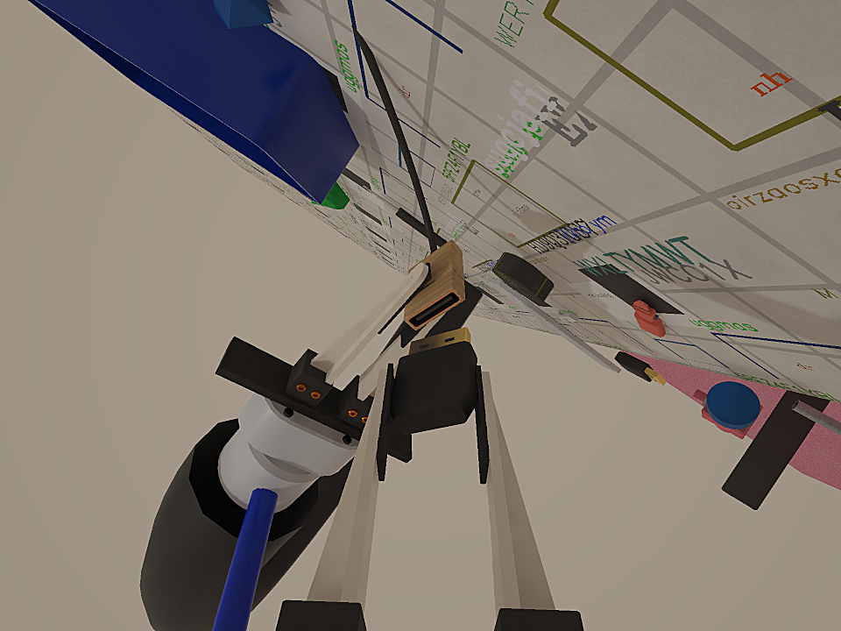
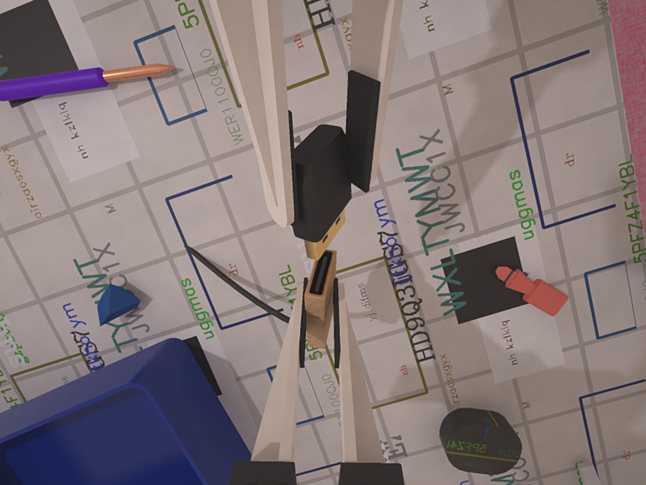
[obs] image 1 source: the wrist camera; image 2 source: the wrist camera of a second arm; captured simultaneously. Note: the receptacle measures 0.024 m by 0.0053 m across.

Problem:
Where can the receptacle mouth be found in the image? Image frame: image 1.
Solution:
(433, 310)

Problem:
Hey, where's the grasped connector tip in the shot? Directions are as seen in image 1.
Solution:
(440, 338)

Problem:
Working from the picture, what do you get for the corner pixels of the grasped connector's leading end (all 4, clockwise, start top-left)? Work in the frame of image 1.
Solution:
(409, 341), (467, 326), (471, 336), (415, 350)

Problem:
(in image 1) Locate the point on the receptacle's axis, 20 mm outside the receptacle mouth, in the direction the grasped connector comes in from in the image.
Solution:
(433, 342)

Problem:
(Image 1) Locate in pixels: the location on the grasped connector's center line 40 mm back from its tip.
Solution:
(429, 418)

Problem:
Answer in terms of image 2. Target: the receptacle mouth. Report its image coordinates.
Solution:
(321, 271)

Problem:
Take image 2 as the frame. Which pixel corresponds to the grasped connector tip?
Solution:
(327, 238)

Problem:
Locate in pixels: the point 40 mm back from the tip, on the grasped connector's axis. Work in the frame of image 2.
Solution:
(315, 145)

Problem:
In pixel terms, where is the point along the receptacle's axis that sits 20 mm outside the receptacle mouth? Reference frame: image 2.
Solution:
(321, 236)

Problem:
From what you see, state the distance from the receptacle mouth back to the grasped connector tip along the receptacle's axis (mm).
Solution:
18 mm

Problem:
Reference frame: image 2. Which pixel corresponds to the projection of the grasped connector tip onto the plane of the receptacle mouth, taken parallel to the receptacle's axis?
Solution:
(326, 268)

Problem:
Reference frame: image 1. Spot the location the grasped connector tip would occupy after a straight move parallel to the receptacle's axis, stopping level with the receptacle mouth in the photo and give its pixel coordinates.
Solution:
(440, 310)

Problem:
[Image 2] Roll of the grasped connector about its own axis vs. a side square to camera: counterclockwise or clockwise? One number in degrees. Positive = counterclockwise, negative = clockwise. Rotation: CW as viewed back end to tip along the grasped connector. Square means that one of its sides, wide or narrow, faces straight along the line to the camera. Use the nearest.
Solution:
-33

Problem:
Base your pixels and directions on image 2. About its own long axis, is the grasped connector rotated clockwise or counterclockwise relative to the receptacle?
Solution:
Clockwise

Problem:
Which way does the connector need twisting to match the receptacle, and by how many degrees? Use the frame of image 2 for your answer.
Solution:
Counterclockwise, 17°

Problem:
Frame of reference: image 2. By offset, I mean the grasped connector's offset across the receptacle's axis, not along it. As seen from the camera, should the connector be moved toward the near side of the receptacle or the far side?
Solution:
near

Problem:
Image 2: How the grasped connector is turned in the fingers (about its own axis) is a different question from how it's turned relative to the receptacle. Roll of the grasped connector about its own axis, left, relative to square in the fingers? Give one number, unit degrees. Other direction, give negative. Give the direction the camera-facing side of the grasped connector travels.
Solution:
-23

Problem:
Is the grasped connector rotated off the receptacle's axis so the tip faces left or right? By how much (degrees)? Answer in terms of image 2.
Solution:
Right, 5 deg

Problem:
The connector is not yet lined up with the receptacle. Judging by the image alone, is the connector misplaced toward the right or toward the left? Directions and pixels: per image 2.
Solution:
Toward the right

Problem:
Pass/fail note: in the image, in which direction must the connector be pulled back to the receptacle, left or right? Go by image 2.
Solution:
Left
